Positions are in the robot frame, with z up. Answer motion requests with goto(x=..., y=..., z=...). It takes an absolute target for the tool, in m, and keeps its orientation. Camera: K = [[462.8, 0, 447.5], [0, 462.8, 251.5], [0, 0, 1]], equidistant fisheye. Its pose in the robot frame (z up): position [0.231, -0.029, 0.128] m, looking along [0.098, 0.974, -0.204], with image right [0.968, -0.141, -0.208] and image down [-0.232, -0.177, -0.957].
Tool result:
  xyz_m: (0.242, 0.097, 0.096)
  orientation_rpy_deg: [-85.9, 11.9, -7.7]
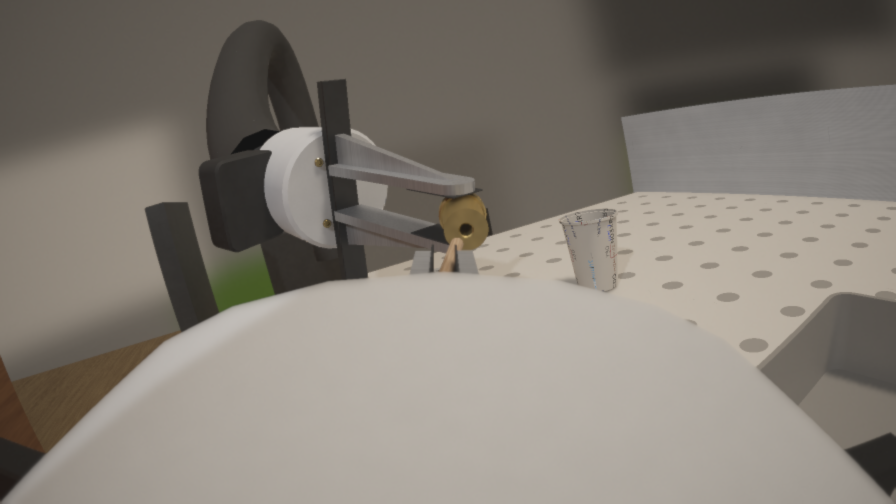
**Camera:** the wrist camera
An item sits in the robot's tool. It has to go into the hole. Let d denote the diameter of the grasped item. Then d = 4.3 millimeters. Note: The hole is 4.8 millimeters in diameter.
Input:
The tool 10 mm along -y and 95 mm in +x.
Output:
goto(x=0.337, y=0.087, z=0.096)
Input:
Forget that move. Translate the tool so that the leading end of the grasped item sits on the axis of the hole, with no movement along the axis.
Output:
goto(x=0.246, y=0.096, z=0.096)
